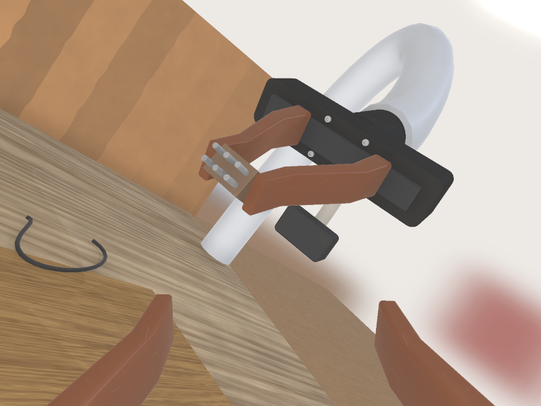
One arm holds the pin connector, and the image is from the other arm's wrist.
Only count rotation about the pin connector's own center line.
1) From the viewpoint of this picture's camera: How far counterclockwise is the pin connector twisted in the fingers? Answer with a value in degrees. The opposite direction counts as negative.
-3
